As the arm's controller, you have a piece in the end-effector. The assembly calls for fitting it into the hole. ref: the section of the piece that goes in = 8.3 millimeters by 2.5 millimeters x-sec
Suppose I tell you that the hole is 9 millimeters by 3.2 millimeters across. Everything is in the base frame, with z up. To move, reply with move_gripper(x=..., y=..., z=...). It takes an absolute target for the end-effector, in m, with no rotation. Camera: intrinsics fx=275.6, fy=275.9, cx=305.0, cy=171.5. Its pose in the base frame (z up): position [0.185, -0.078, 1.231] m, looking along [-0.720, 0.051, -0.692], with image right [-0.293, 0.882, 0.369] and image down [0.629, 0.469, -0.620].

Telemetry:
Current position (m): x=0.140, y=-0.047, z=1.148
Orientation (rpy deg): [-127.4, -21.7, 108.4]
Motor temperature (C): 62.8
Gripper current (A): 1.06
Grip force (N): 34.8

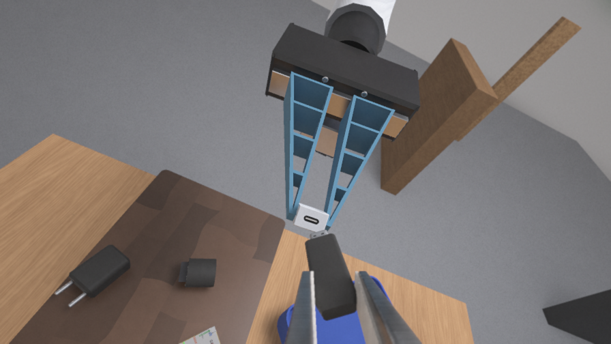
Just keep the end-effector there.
move_gripper(x=0.140, y=-0.047, z=1.148)
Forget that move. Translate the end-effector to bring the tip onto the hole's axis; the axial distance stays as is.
move_gripper(x=0.138, y=-0.049, z=1.150)
